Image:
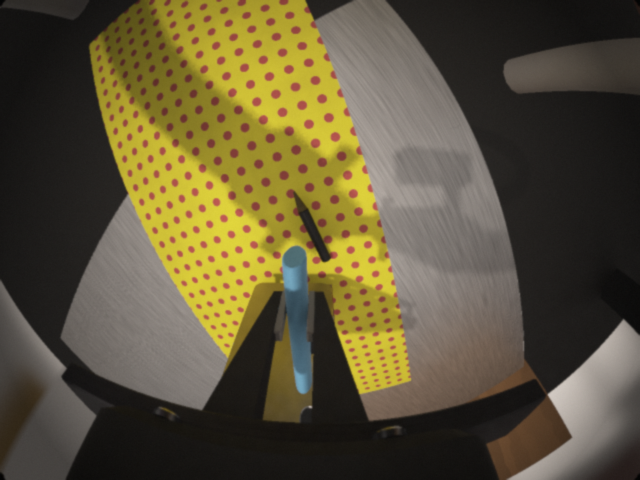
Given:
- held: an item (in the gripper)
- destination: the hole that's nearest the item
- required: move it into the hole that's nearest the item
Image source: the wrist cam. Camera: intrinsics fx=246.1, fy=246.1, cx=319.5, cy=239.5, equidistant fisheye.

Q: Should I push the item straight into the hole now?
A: Yes. It's lined up and straight, so guide it straight in.
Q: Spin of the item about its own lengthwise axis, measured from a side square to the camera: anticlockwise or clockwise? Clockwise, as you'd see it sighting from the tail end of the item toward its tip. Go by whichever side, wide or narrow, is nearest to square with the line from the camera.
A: Clockwise
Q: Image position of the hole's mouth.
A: (308, 419)
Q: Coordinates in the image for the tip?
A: (304, 380)
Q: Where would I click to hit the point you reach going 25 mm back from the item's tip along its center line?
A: (300, 342)
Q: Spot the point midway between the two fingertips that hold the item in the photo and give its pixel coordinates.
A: (299, 295)
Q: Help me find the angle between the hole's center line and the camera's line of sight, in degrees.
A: 25
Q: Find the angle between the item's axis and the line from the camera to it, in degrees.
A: 34
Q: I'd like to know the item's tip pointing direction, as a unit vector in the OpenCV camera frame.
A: [0.01, 0.92, 0.40]
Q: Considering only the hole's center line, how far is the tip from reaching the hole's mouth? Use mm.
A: 41.3 mm
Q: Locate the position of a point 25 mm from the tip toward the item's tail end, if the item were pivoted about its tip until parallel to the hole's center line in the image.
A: (301, 342)
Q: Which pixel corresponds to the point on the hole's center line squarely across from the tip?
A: (305, 380)
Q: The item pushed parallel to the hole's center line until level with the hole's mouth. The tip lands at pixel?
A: (307, 419)
